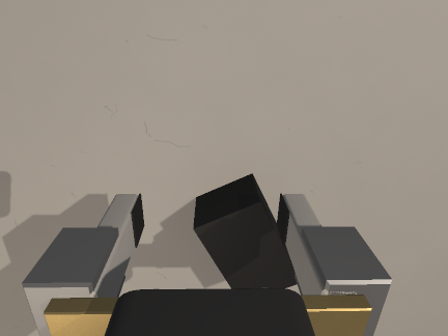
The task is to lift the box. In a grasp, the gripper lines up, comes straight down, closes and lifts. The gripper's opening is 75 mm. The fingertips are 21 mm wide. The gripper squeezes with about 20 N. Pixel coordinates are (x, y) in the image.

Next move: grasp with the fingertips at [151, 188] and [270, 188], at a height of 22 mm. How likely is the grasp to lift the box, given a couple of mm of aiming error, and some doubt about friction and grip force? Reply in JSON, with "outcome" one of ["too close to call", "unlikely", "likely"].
{"outcome": "unlikely"}
